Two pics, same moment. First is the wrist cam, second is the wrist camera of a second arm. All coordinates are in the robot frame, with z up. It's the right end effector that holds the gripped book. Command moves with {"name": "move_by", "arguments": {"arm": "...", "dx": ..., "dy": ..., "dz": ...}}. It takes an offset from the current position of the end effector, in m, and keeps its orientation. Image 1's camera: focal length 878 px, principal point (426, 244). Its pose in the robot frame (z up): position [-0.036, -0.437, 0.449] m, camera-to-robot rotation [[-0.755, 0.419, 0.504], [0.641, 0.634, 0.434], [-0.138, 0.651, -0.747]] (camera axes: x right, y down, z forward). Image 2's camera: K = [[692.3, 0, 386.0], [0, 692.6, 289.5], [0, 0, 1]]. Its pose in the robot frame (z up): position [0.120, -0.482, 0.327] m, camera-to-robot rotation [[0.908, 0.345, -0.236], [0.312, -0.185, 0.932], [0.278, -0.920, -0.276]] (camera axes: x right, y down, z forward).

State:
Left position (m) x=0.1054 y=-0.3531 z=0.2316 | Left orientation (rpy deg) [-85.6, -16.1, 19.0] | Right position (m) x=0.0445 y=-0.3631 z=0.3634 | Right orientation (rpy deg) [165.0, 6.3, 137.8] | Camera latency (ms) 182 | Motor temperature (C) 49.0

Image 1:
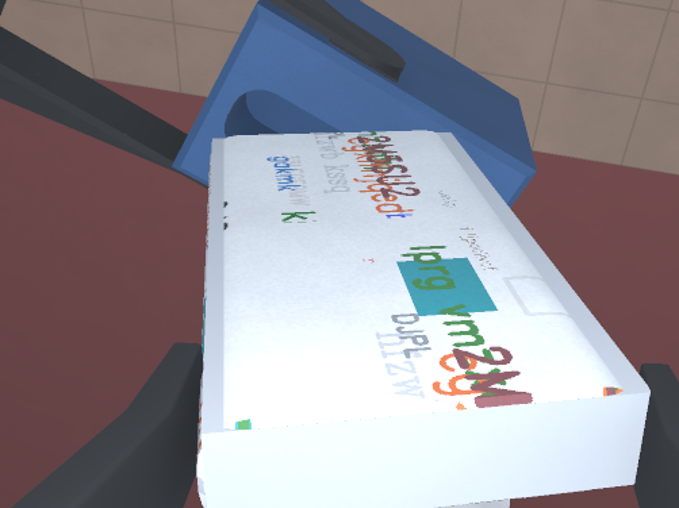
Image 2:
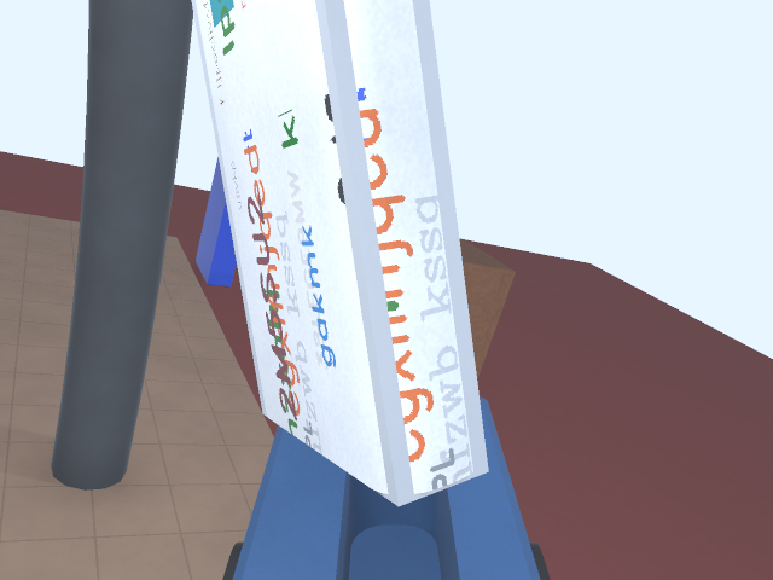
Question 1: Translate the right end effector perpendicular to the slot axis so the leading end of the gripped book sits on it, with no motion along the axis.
{"name": "move_by", "arguments": {"arm": "right", "dx": 0.0061, "dy": 0.0049, "dz": 0.0022}}
